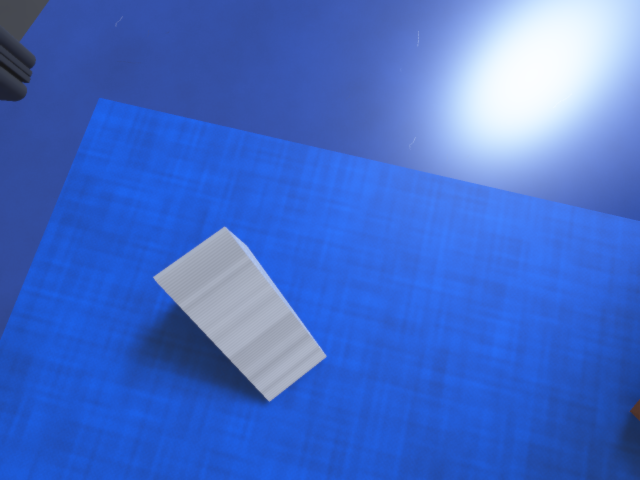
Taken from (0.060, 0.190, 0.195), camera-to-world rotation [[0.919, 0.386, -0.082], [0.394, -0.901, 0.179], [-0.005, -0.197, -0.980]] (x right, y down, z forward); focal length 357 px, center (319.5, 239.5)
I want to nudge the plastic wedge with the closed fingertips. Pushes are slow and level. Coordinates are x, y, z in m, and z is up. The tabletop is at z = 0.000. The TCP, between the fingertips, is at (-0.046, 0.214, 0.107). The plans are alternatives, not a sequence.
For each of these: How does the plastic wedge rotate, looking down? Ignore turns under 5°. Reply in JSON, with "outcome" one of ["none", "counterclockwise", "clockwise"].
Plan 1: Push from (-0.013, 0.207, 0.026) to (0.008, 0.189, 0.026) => {"outcome": "none"}
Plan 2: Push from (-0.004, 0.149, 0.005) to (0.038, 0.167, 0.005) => {"outcome": "counterclockwise"}
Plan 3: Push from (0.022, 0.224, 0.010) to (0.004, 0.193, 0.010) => {"outcome": "counterclockwise"}
